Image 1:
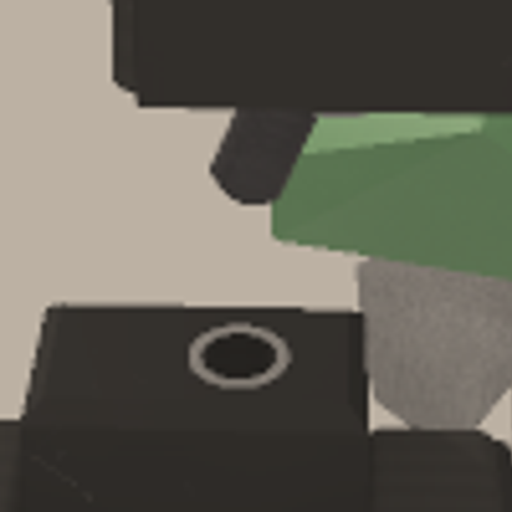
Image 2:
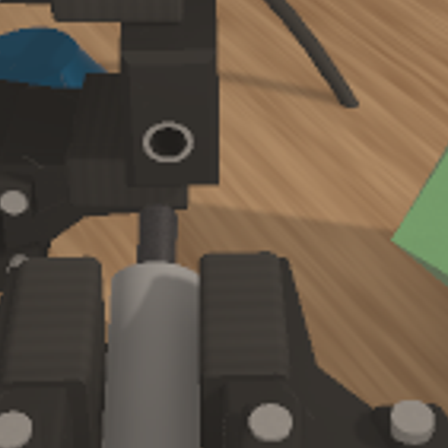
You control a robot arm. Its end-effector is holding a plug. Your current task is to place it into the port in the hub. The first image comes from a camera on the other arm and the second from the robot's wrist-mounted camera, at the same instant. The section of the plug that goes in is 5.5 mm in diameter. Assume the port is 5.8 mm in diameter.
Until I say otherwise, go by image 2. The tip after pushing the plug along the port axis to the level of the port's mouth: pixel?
(160, 143)
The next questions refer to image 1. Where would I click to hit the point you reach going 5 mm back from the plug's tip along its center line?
(267, 133)
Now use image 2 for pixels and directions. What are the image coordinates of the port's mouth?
(168, 142)
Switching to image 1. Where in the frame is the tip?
(241, 188)
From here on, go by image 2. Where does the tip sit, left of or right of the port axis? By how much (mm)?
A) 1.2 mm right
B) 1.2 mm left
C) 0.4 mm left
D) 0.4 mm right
B
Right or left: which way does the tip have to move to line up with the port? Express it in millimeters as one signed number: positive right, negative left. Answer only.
1.2
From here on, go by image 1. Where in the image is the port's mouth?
(238, 356)
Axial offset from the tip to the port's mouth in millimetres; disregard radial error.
15.6 mm
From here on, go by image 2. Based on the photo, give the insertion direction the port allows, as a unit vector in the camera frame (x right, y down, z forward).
[-0.04, -0.47, 0.88]
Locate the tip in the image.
(158, 210)
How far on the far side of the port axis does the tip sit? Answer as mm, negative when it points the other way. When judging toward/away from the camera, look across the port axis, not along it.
0.2
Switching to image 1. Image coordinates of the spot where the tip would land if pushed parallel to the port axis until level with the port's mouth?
(240, 365)
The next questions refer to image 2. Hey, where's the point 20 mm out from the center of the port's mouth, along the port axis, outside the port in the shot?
(166, 230)
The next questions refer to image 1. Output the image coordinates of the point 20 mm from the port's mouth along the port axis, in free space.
(240, 127)
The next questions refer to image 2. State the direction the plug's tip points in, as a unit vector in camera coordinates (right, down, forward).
[-0.02, -0.76, 0.65]
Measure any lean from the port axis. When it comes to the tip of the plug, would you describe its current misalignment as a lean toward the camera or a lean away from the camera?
Toward
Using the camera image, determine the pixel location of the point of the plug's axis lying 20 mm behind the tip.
(154, 347)
